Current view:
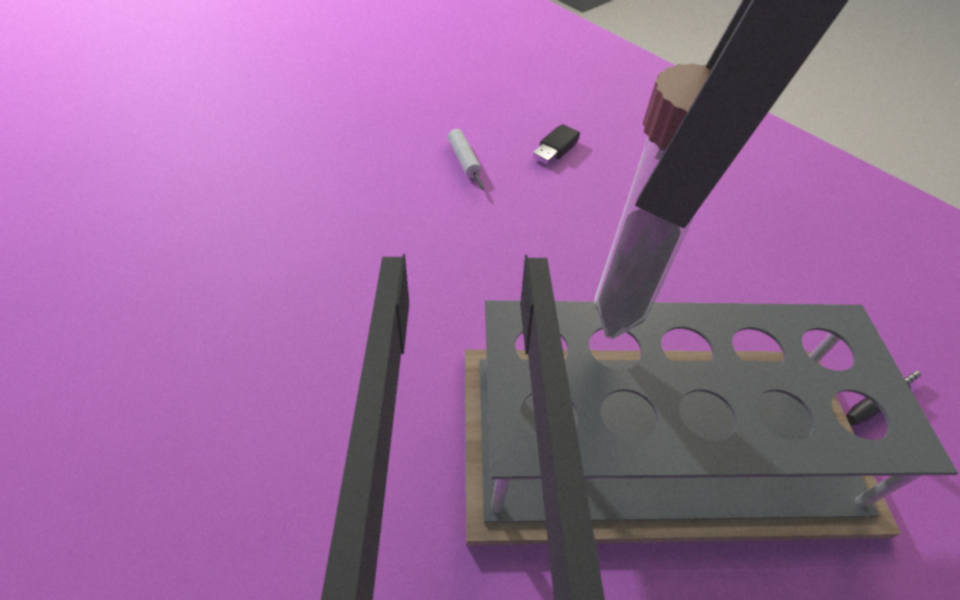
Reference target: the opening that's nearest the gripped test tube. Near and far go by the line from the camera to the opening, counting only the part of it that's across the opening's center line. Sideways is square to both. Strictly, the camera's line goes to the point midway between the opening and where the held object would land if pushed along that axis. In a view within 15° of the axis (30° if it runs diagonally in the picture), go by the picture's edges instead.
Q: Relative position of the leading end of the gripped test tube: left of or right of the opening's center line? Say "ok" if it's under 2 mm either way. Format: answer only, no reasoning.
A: Left
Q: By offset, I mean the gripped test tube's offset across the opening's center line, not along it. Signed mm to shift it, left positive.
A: -3.6 mm
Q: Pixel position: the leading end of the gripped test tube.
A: (610, 333)
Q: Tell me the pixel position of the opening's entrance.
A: (615, 347)
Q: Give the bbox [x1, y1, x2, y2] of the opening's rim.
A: [589, 326, 641, 369]
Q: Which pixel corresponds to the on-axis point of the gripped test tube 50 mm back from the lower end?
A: (646, 241)
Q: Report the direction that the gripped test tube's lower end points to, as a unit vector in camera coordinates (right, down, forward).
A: [-0.06, 0.62, 0.78]
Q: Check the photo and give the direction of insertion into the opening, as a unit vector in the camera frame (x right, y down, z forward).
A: [-0.06, 0.62, 0.78]
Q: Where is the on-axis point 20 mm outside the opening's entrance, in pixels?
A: (628, 316)
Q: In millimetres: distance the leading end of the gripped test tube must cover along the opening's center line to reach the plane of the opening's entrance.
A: 5.9 mm
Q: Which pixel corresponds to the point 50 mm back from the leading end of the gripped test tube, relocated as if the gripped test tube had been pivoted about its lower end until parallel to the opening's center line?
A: (646, 242)
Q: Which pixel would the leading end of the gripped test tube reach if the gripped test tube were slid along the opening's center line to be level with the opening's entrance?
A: (607, 342)
